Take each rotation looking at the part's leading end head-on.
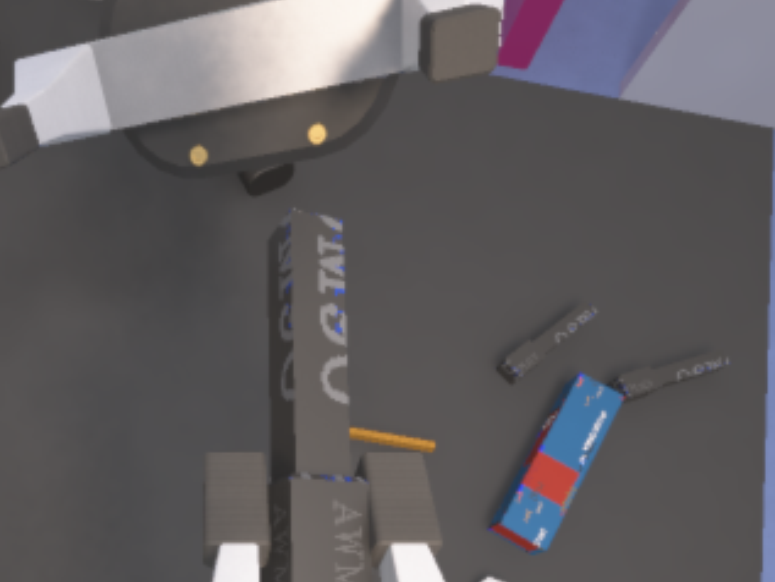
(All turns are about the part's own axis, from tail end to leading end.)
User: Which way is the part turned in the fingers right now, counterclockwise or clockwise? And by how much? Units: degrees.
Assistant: 18 degrees counterclockwise

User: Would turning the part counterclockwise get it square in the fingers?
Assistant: no
